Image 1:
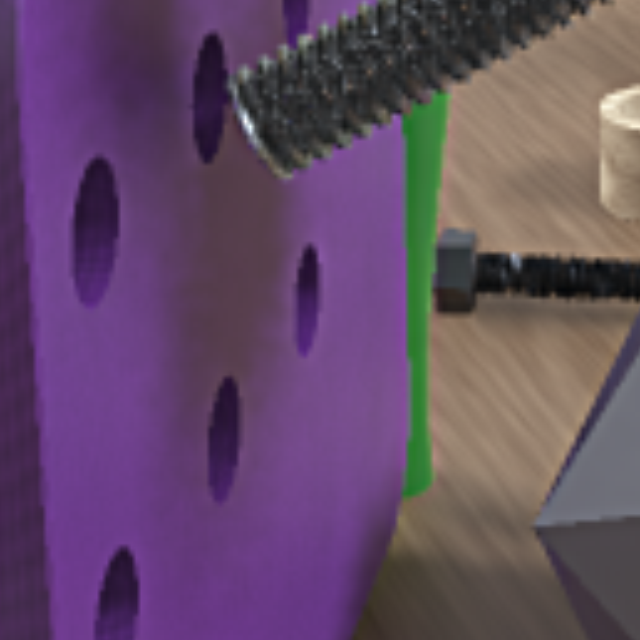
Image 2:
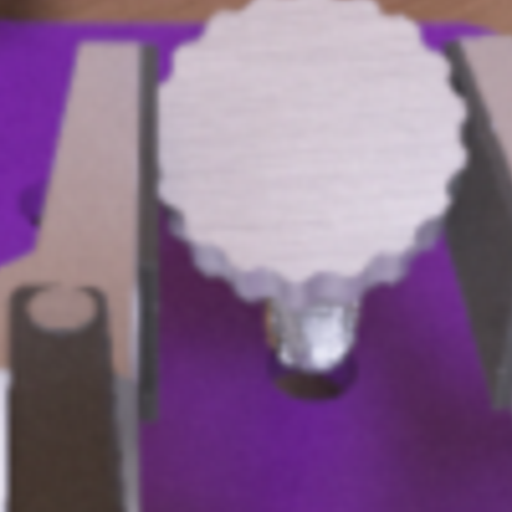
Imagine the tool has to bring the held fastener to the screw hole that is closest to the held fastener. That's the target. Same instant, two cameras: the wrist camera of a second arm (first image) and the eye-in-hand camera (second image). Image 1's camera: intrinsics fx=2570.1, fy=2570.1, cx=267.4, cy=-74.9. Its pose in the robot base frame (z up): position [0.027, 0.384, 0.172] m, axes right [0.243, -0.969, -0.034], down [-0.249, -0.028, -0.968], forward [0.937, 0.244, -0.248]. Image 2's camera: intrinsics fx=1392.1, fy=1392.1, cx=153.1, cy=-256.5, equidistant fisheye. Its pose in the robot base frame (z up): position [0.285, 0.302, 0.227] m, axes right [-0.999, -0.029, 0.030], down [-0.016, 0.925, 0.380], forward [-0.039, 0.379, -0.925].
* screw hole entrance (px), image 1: (210, 97)
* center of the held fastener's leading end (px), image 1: (255, 129)
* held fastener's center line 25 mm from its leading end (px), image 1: (481, 6)
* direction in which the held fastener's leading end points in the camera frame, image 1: [-0.86, 0.48, 0.19]
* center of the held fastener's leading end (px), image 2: (312, 332)
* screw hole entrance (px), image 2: (312, 368)
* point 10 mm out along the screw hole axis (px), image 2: (319, 319)
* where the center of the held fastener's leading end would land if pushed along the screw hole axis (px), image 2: (309, 352)
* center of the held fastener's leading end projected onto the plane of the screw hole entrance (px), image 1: (212, 126)

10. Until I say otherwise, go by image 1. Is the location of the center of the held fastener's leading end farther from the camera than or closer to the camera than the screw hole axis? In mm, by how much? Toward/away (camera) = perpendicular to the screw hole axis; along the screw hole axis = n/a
farther, 1.1 mm

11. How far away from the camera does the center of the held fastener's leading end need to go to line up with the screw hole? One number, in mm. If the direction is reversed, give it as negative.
-1.1

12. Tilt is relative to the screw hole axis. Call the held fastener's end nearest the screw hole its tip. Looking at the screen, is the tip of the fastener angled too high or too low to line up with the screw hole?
Too low

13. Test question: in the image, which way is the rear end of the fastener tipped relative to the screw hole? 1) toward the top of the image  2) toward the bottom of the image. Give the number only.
1

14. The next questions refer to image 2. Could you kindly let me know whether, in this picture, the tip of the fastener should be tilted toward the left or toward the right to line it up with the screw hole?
The tip should be tilted toward the left.
